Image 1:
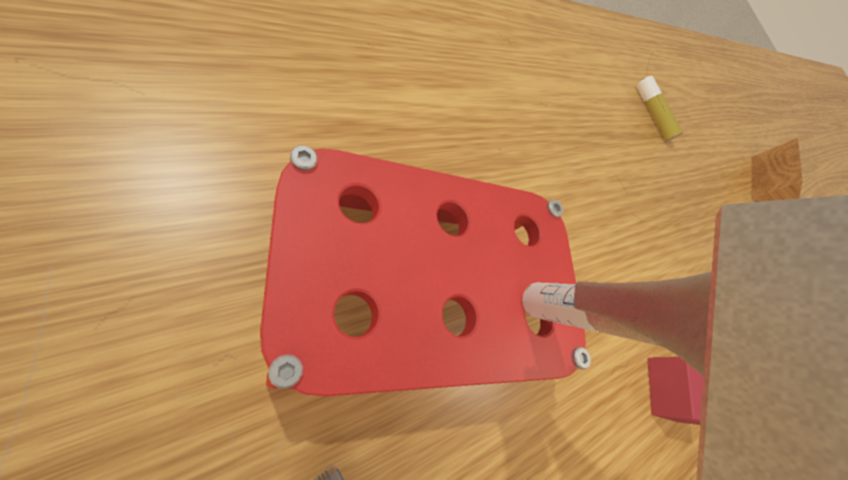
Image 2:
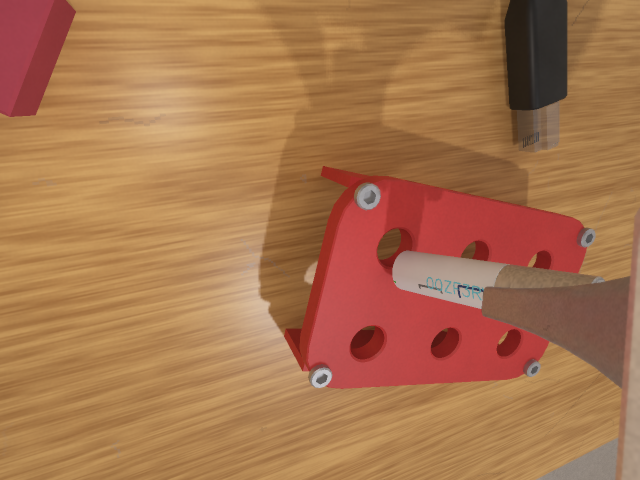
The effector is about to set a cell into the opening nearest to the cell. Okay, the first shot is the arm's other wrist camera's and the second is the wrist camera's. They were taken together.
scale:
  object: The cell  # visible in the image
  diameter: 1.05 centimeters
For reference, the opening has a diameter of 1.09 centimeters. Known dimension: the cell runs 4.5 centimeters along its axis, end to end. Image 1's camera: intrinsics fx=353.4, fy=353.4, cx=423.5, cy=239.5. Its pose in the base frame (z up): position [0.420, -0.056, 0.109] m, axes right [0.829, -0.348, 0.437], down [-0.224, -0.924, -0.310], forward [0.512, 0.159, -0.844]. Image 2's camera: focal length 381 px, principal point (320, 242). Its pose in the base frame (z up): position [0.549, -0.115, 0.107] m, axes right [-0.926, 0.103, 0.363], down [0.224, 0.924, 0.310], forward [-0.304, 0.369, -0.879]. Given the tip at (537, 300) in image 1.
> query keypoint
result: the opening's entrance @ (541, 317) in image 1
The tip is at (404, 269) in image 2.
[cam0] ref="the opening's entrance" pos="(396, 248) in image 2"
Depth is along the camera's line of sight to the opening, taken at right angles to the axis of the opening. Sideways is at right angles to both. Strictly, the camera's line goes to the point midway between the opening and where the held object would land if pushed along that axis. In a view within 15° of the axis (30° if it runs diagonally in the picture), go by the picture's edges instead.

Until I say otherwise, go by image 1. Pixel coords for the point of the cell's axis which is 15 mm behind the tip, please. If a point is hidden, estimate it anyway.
(569, 304)

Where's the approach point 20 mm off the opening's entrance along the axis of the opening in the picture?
(596, 307)

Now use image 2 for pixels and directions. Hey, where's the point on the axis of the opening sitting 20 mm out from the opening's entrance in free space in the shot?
(445, 278)

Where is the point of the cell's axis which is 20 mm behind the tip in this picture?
(473, 282)

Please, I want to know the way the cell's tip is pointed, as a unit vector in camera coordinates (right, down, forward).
[-0.59, -0.09, 0.81]

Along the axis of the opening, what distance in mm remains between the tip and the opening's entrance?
3 mm

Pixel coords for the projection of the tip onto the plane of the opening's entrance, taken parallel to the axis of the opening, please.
(399, 266)

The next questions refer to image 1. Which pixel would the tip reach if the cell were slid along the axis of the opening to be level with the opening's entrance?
(531, 301)

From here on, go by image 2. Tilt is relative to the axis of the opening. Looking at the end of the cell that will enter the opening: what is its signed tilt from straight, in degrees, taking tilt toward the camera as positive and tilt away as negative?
6°

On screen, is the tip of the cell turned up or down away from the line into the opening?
down

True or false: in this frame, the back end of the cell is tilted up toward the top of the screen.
True

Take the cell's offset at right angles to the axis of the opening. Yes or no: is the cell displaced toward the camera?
No

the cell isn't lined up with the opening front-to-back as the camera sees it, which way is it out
back, away from the camera
